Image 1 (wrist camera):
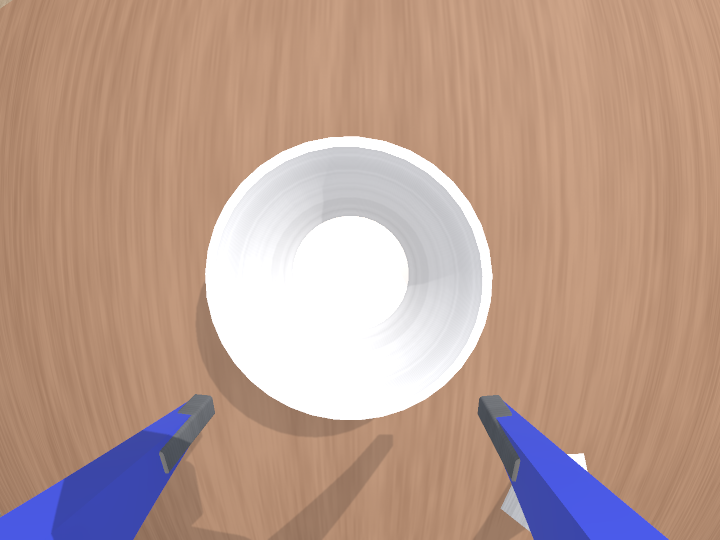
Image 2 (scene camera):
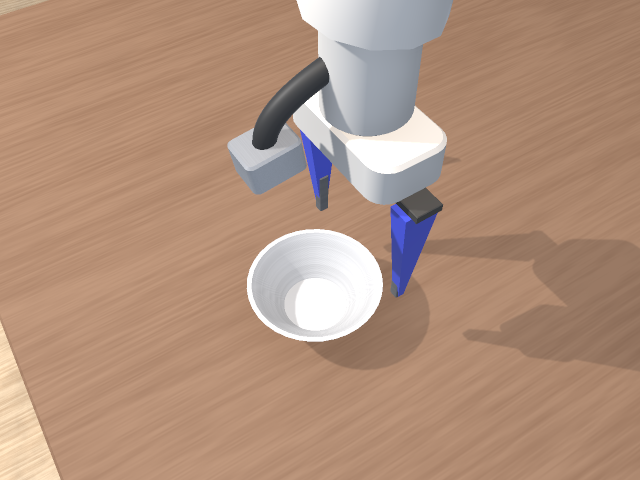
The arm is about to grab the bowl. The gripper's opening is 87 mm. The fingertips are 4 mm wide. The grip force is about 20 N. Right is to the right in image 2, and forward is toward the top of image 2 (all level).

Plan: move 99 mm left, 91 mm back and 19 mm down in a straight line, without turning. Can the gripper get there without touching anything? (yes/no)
yes
